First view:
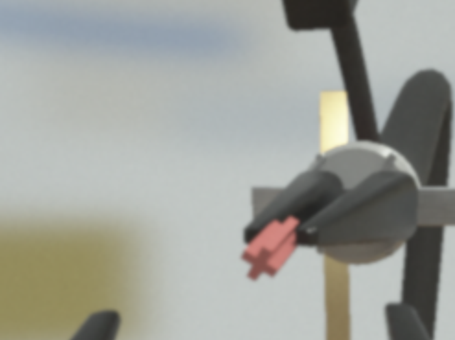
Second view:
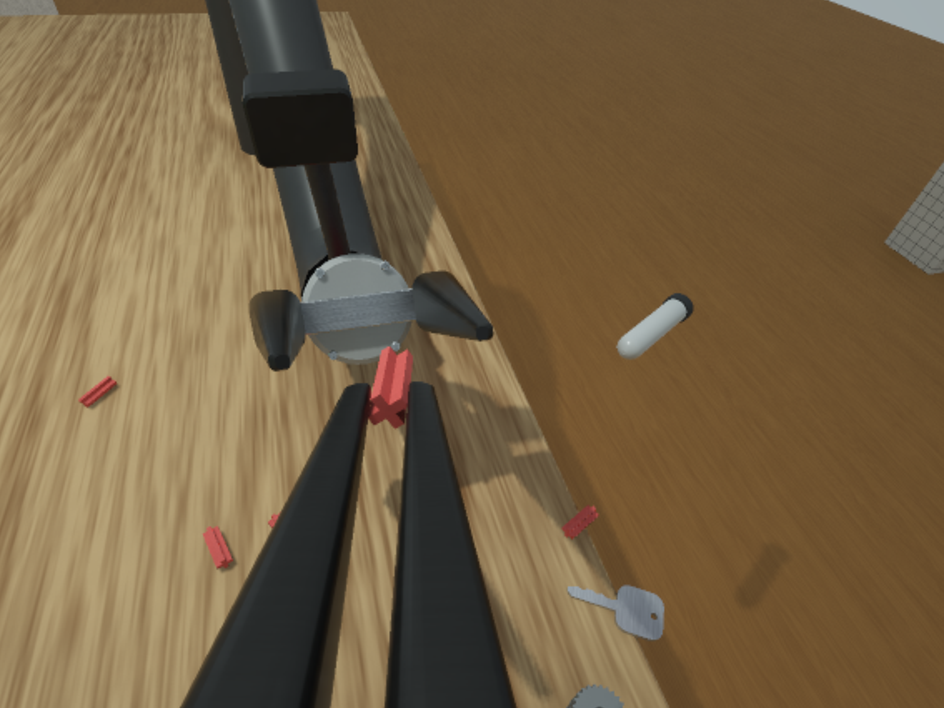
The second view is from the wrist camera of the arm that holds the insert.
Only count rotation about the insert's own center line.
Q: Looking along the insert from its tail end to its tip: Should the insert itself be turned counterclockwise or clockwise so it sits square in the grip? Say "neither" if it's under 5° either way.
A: Clockwise

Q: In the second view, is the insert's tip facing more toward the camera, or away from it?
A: Away

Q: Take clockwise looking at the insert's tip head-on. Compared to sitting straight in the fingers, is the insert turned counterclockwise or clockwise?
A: Clockwise

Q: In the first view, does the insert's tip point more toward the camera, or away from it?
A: Toward

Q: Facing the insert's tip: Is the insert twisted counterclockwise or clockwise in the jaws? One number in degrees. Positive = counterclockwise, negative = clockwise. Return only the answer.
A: -31.4

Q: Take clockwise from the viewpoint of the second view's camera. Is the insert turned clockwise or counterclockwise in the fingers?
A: Counterclockwise
